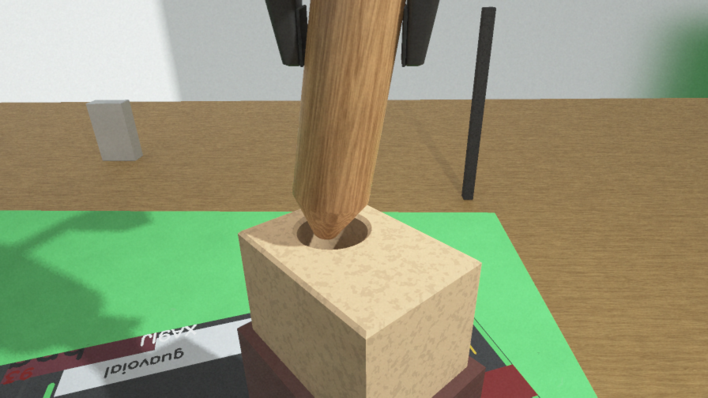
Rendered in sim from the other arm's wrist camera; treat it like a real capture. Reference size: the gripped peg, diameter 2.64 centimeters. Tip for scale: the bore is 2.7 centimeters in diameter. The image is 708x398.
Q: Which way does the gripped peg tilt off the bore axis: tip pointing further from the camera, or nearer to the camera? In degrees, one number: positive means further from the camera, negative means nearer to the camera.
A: +1
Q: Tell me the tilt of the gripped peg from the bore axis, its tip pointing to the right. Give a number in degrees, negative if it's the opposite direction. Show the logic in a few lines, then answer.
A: Tip at (325, 233)
50 mm back along its center line: (344, 95)
If it were straight, that would be at (317, 93)
The difference has a component of 26.8 px to the right
At about 3.26 px/mm, that's 26.8 / 3.26 = 8.2 mm
Its upper end leans asin(8.2 / 50) = 9° that way, so its tip points to the left
=> -9
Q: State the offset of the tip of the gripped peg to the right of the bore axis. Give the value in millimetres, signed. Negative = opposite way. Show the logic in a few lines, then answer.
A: Tip at (325, 233), bore at (332, 228)
Gap along the axis ≈ 2.2 mm
Pushed straight in, it lands at (325, 238)
Its miss has a component of 7.2 px to the left
Scale that way ≈ 2.71 px/mm
Offset = 7.2 / 2.71 = 2.7 mm
=> -2.7
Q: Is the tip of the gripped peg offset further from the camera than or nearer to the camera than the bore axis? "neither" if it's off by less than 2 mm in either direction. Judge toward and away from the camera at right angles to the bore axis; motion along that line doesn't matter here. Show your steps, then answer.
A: Tip at (325, 233), bore at (332, 228)
Gap along the axis ≈ 2.2 mm
Pushed straight in, it lands at (325, 238)
Its miss has a component of 10.3 px nearer to the camera
Scale that way ≈ 1.39 px/mm
Offset = 10.3 / 1.39 = 7.4 mm
=> nearer
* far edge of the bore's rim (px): (331, 211)
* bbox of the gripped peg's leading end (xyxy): [314, 227, 336, 239]
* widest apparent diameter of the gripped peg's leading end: 23 px
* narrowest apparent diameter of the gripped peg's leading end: 12 px
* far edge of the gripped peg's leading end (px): (325, 227)
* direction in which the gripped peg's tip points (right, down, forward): [-0.15, 0.89, 0.44]
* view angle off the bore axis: 60°
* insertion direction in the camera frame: [0.02, 0.90, 0.44]
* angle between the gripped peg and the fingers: 10°
